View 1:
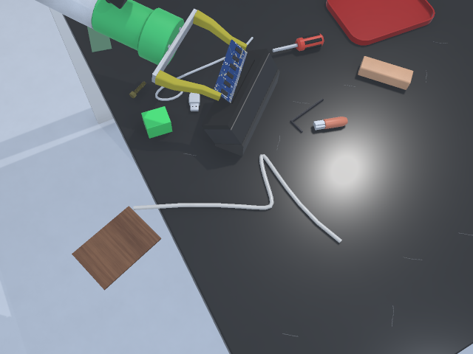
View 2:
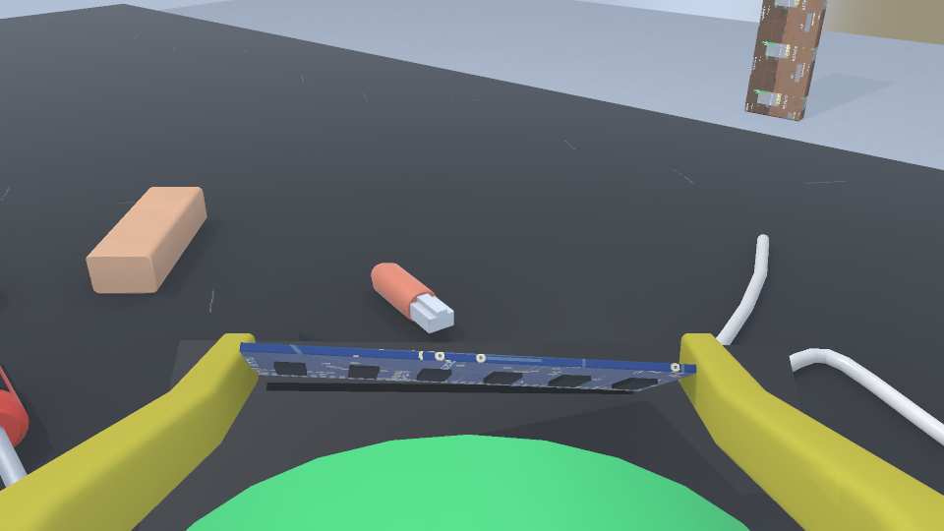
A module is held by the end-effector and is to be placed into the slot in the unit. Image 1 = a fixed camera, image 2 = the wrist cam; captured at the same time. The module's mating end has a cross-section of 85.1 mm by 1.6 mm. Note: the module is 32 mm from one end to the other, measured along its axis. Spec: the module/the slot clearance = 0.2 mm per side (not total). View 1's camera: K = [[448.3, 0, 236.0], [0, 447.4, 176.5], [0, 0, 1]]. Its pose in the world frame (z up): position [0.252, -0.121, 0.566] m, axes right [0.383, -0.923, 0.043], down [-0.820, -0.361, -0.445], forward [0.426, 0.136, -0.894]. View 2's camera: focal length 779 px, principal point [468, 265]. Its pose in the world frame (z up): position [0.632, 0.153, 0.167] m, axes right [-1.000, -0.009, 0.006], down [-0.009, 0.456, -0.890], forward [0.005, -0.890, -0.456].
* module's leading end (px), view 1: [239, 77]
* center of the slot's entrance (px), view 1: [243, 81]
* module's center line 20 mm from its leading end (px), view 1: [228, 69]
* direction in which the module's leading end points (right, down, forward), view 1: [0.70, 0.42, 0.57]
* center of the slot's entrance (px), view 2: [449, 388]
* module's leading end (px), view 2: [454, 379]
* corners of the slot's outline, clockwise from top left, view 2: [273, 382], [626, 385], [627, 394], [272, 390]
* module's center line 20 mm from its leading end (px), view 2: [469, 367]
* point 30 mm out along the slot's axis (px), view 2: [446, 332]
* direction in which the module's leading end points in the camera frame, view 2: [-0.17, 0.26, 0.95]
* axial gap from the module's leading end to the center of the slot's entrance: 9.6 mm
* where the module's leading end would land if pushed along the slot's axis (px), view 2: [455, 395]
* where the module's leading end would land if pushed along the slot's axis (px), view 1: [242, 82]

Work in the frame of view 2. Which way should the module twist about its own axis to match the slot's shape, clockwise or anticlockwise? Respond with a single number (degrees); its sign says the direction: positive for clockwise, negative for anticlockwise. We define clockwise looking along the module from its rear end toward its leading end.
1

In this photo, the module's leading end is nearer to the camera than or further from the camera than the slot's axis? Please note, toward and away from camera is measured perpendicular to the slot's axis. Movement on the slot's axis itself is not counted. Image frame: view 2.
nearer

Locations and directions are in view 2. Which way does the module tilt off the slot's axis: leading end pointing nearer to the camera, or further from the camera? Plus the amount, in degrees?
16° further

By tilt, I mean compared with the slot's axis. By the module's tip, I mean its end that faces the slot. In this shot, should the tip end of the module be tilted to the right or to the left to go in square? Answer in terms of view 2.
It should be tilted to the right.

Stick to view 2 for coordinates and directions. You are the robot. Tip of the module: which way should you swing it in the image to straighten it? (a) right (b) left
a
